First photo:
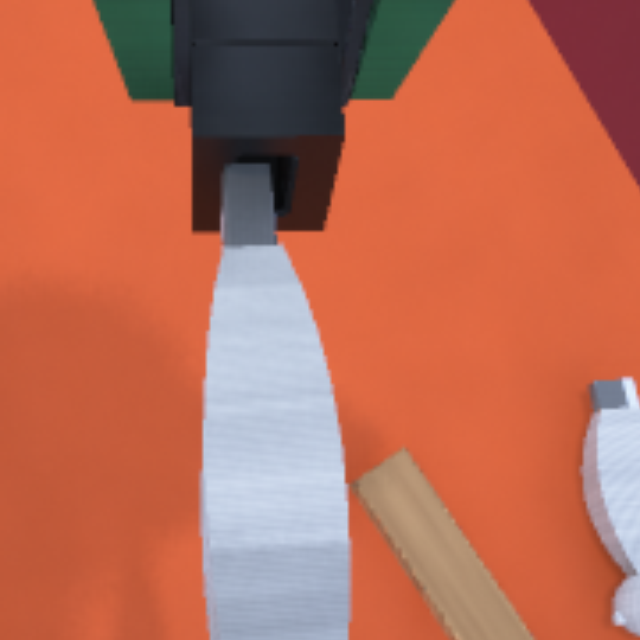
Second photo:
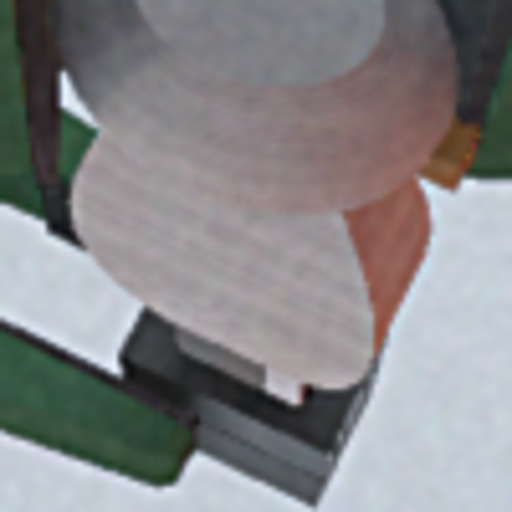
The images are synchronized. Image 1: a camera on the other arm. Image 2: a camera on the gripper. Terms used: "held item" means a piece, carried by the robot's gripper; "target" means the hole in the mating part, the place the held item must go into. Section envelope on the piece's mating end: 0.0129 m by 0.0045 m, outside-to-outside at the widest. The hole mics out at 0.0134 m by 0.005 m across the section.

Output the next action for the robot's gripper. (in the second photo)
Swing the piece's rear end 2° nearer to the camera, pivoting on its tip. Move the piece 2 mm further from the camera. Then guide it straight in.
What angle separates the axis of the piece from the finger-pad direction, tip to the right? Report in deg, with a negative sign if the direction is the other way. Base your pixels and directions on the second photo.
3
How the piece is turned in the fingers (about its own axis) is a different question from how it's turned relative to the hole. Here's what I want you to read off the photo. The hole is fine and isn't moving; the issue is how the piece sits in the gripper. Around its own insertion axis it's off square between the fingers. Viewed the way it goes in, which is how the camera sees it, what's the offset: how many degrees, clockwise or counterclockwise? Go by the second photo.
27 degrees clockwise
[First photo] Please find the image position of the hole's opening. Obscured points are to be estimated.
(263, 187)
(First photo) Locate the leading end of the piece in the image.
(244, 192)
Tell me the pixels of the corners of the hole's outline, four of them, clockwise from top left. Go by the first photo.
(239, 157), (293, 157), (284, 214), (235, 215)
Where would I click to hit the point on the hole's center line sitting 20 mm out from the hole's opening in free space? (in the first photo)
(271, 389)
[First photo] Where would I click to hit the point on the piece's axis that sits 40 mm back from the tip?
(274, 629)
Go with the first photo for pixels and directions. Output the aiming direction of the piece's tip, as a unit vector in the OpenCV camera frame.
[-0.09, -0.87, 0.48]
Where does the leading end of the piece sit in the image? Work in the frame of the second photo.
(248, 358)
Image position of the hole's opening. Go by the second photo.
(254, 341)
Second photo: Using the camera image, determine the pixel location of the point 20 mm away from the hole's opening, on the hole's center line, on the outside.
(259, 272)
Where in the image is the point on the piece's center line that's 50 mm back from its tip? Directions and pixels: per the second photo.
(253, 124)
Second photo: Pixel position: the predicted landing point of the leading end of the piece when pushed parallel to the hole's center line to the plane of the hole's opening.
(248, 359)
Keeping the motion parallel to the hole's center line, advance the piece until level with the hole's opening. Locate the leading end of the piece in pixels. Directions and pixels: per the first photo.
(244, 188)
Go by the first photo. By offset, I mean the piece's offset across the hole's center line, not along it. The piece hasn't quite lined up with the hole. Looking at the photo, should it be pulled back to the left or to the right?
It should be pulled back to the right.
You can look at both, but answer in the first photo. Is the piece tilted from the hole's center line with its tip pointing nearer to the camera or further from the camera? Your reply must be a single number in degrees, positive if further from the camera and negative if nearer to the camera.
2
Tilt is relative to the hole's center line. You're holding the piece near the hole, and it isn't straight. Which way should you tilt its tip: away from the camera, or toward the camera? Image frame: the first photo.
toward
